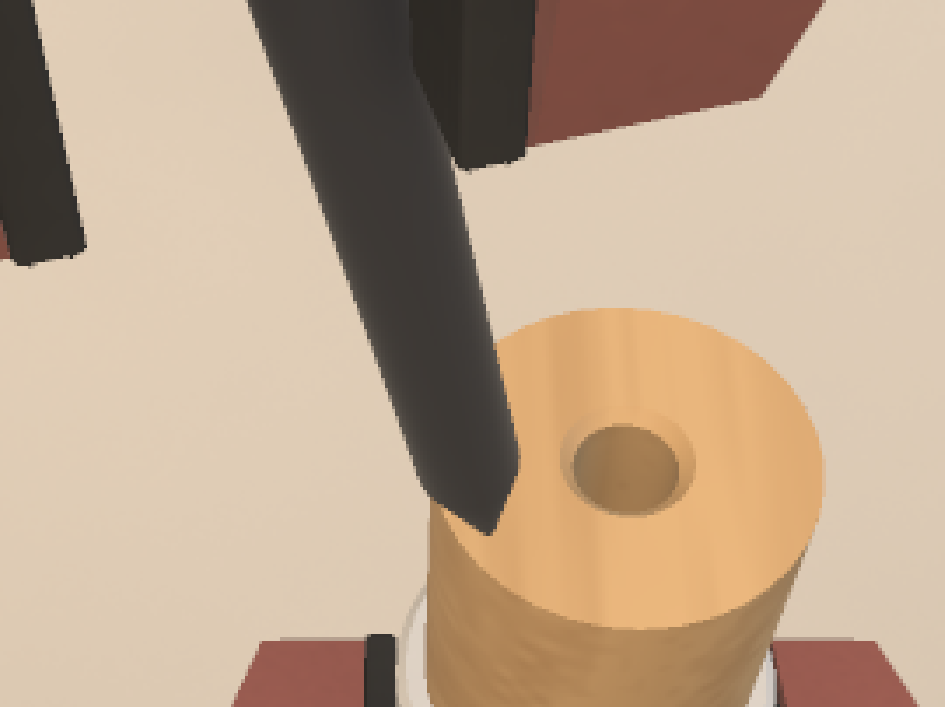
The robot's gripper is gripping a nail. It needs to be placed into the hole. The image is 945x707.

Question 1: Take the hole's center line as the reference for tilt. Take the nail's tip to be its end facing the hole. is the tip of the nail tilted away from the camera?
yes
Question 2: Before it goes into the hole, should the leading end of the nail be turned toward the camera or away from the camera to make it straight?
toward
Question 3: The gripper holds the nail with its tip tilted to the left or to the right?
The tip is tilted to the right.
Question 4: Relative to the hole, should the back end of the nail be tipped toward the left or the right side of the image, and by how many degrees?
Toward the right side, 9 degrees
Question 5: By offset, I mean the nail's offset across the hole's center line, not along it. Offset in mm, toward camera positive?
4.6 mm
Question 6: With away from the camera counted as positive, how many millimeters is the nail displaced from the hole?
-4.6 mm
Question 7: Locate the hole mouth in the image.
[627, 459]
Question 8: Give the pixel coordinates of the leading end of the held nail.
[488, 528]
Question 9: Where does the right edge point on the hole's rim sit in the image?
[681, 467]
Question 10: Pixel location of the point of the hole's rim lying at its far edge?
[633, 417]
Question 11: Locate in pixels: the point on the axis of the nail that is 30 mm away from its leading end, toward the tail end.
[343, 39]
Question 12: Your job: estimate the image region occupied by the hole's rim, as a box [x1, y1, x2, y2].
[574, 417, 681, 504]
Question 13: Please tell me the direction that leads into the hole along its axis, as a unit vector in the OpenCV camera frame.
[0.00, 0.48, 0.88]
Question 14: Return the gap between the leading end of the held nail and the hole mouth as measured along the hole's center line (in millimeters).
0.2 mm
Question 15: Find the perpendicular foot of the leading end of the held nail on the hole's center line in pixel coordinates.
[628, 456]
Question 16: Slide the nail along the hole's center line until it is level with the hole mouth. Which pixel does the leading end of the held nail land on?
[487, 531]
